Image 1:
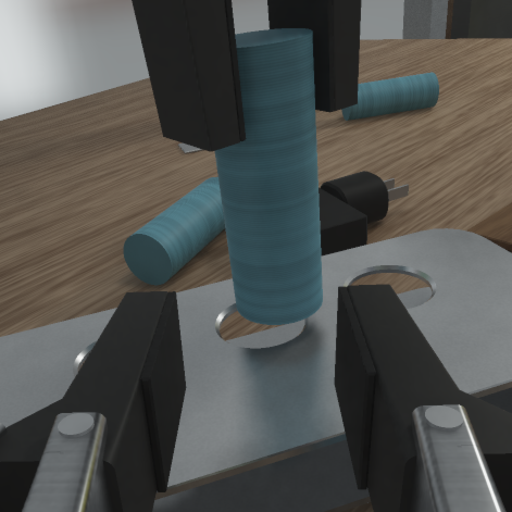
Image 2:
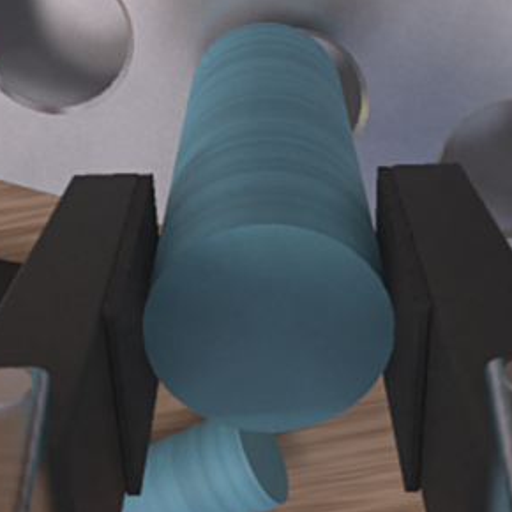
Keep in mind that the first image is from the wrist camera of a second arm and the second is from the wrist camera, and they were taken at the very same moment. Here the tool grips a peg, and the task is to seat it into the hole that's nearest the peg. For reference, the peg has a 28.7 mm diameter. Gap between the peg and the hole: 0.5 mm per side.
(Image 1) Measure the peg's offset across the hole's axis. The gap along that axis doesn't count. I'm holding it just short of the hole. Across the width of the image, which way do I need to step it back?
To the left.

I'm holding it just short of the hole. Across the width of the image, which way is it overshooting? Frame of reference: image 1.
To the right.

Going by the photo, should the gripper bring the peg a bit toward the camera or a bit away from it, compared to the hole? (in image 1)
A bit away from the camera, 1 mm.
